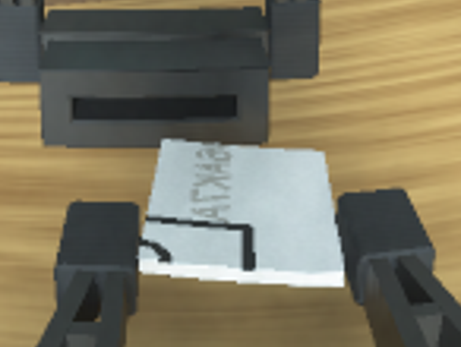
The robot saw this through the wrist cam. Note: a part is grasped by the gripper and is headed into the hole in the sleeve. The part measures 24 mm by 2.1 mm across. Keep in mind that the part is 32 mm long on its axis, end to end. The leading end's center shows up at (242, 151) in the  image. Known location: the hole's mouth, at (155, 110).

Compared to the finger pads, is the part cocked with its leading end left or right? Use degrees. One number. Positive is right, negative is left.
5
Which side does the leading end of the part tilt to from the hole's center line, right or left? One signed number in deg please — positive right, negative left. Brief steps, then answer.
Leading end at (242, 151)
30 mm back along its center line: (240, 266)
If it were straight, that would be at (265, 261)
The difference has a component of 25.0 px left
At about 8.6 px/mm, that's 25.0 / 8.6 = 2.9 mm
Its rear end leans asin(2.9 / 30) = 6° that way, so its leading end points right
Answer: 6
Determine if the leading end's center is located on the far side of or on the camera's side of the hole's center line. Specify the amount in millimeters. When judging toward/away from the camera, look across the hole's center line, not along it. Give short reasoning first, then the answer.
Leading end at (242, 151), hole at (155, 110)
Gap along the axis ≈ 8.2 mm
Pushed straight in, it lands at (237, 128)
Its miss has a component of 26.5 px away from the camera
Scale that way ≈ 5.49 px/mm
Offset = 26.5 / 5.49 = 4.8 mm
Answer: far side, 4.8 mm
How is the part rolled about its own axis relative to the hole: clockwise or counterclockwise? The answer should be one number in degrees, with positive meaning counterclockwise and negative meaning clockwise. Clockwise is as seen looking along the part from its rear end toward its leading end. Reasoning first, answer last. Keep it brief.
Across its leading end, its midline runs from (162, 144) to (322, 156)
Matched to the hole, that would run from (161, 150) to (323, 149)
So it's rolled about 6° clockwise
Answer: -6
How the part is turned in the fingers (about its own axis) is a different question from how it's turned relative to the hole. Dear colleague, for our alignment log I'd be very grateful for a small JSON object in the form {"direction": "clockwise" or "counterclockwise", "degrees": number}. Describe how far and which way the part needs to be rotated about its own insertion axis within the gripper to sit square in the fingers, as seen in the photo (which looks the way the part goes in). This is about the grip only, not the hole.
{"direction": "counterclockwise", "degrees": 6}
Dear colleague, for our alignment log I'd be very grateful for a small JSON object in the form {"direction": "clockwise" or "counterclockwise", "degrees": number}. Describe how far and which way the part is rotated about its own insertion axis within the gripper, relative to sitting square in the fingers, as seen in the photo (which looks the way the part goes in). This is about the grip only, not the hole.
{"direction": "clockwise", "degrees": 6}
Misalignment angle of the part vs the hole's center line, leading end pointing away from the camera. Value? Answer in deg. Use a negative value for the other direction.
-1
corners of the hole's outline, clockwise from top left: (72, 99), (237, 97), (237, 118), (73, 120)
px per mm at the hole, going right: 6.4
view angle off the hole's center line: 25°
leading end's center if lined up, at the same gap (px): (154, 133)
